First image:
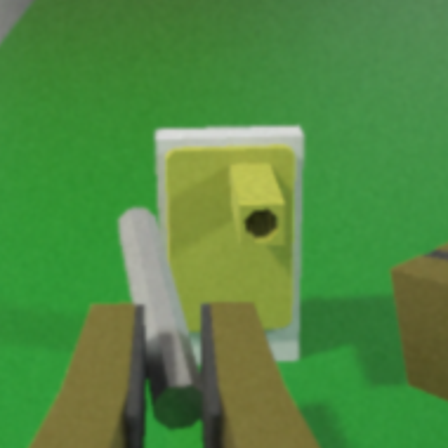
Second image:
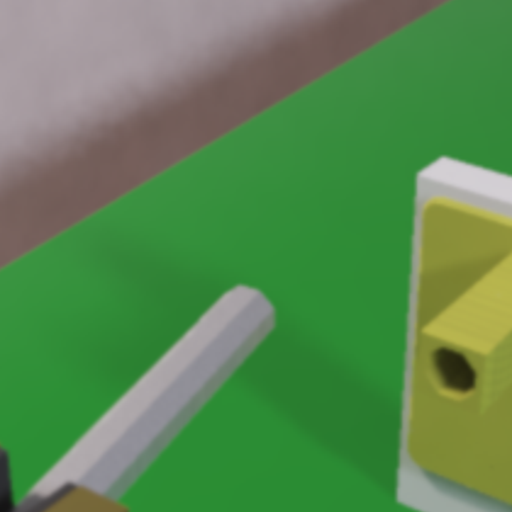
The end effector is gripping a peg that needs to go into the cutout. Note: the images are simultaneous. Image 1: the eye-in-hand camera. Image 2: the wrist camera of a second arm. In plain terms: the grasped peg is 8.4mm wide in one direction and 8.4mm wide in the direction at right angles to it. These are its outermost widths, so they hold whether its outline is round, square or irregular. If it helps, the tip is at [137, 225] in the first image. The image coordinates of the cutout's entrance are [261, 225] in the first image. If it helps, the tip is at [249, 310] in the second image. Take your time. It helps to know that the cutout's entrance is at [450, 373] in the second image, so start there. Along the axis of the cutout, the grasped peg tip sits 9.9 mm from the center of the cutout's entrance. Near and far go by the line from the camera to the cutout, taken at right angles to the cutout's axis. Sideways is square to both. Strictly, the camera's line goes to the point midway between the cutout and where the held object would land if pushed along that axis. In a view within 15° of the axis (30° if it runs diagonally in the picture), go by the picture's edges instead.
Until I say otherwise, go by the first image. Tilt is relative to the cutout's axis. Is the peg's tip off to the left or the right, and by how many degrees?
The left, 8°
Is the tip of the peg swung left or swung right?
It's swung left.
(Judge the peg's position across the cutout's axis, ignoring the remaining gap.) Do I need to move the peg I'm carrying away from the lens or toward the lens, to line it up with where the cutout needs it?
I need to move it away from the lens.
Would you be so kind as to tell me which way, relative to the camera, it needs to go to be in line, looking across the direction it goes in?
Away from the camera
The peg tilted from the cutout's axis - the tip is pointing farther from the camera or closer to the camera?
Closer
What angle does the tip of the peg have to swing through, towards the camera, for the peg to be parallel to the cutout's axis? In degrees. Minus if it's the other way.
-4
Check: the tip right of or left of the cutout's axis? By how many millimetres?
30.2 mm left
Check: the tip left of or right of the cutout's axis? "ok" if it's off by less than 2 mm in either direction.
Left
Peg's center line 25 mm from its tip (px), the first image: [149, 278]
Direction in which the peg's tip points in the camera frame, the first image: [-0.19, -0.34, 0.92]
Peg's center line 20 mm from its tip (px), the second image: [182, 381]
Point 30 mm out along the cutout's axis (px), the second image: [342, 474]
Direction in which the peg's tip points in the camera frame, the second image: [0.38, -0.50, 0.78]
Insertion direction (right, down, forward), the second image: [0.50, -0.41, 0.76]
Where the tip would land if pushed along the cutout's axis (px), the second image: [286, 284]
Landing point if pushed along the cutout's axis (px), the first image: [138, 209]
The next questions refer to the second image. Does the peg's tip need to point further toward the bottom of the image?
Yes
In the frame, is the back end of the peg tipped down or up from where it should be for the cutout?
down
